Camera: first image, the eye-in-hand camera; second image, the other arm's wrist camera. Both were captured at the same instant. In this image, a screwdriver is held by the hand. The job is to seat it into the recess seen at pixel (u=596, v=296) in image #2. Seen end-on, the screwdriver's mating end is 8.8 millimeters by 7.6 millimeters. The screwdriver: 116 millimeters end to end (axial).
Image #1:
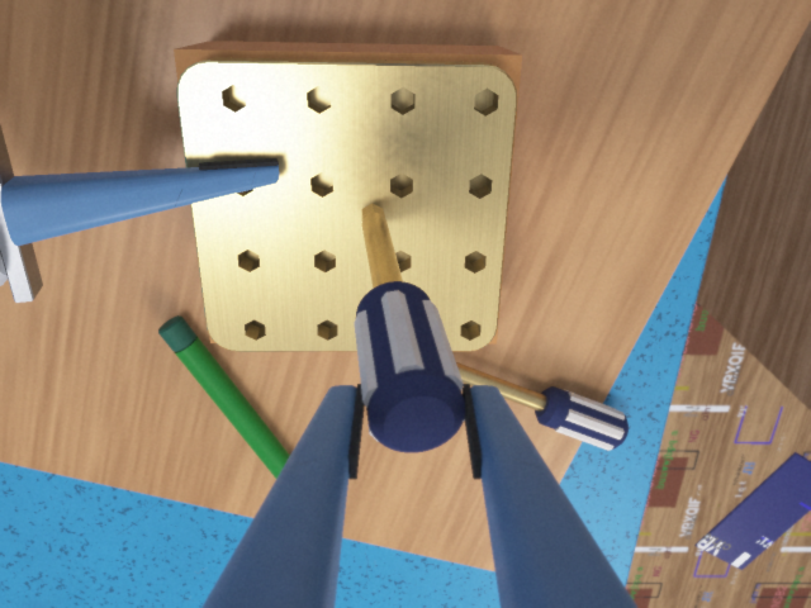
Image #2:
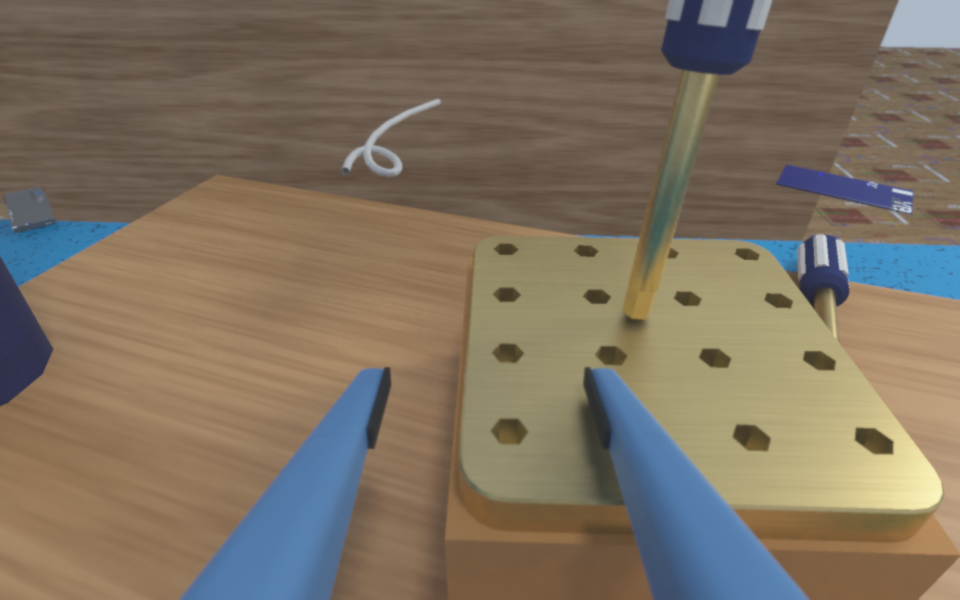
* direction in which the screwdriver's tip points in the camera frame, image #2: [-0.08, 0.86, 0.51]
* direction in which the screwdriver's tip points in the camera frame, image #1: [-0.13, -0.49, 0.86]
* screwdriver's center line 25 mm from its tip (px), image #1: (378, 242)
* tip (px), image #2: (635, 313)
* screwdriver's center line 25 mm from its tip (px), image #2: (655, 238)
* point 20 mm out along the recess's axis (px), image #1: (403, 201)
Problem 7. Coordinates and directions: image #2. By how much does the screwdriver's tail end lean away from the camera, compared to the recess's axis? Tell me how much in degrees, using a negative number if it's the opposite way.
6.5
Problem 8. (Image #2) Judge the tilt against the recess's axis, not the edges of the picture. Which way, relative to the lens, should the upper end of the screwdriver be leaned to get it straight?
Toward the lens
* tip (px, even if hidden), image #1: (372, 214)
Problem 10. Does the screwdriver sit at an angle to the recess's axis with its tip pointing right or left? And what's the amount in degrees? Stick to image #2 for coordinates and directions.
left, 2.6 degrees
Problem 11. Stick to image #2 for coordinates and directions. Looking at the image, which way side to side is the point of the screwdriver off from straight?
Left
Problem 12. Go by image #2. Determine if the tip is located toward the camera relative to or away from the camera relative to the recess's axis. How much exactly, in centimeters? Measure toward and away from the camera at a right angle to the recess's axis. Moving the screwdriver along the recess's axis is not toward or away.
toward, 0.73 cm
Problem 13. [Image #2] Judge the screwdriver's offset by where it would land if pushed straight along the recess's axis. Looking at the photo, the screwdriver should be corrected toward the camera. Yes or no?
No
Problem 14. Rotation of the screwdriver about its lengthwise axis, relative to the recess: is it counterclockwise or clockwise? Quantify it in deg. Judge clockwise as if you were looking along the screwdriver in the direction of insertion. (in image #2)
counterclockwise, 1.0 degrees
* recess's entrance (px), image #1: (401, 185)
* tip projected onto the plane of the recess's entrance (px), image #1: (372, 212)
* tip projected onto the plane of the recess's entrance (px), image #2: (634, 317)
